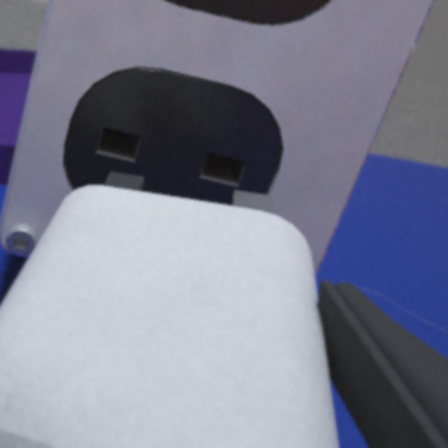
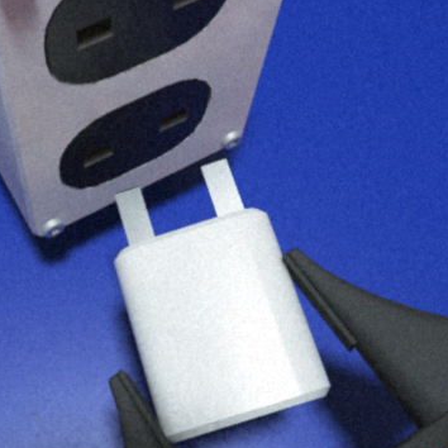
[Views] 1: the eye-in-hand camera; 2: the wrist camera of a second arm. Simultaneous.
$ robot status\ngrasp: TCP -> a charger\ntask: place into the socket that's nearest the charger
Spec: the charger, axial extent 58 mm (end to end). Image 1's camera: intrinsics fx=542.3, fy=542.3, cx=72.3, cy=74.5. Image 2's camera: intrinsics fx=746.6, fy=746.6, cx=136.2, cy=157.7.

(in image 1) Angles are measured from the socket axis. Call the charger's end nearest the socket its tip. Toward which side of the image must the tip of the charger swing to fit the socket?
Left

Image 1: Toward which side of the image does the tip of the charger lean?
Right

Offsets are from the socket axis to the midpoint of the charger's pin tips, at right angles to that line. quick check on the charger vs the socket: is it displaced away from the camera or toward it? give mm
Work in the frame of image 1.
away from the camera, 0.7 mm

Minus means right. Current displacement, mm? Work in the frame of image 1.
-1.2 mm

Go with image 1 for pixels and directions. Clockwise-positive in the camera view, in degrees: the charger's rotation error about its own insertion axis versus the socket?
-13°

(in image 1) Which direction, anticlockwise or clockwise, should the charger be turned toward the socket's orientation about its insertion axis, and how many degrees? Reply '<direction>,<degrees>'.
clockwise,13
